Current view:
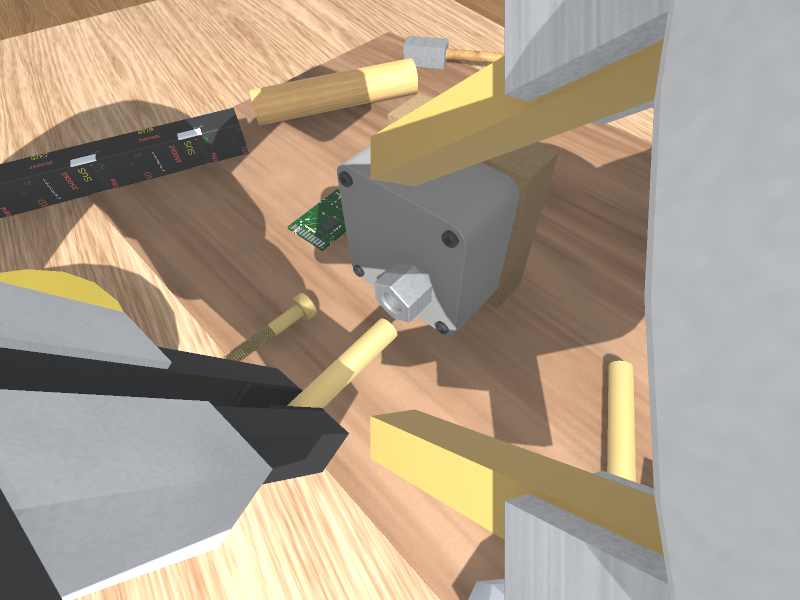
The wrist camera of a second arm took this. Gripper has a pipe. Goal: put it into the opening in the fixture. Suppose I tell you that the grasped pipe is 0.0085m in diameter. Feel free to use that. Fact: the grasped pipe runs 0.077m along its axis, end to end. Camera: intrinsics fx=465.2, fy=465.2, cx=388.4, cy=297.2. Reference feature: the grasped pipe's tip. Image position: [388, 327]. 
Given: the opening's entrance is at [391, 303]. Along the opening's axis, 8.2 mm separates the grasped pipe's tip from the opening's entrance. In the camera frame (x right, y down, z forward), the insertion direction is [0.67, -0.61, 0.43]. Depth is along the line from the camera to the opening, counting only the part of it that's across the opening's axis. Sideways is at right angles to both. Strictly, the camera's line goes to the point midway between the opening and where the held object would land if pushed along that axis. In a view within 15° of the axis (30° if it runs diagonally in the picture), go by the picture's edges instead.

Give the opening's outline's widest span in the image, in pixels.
24 px
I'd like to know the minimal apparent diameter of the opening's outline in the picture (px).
10 px
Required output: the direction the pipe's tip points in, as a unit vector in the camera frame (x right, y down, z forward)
[0.67, -0.61, 0.43]
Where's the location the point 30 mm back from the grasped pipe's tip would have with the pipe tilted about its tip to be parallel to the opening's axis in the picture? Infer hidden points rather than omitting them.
[326, 386]
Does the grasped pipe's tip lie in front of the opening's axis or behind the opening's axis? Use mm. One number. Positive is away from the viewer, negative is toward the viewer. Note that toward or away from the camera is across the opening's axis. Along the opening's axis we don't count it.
-2
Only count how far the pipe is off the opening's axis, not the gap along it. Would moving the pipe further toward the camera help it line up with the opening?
No
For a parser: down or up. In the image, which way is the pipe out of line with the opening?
down
